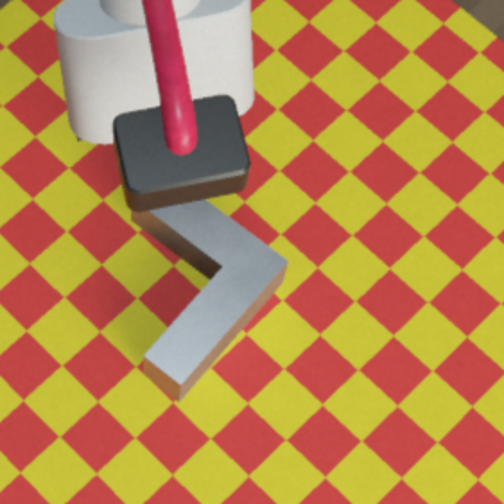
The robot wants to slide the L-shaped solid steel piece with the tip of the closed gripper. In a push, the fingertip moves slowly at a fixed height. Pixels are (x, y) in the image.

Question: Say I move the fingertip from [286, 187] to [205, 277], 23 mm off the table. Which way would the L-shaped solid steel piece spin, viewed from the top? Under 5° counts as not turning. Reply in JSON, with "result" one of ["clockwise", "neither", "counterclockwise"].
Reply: {"result": "neither"}
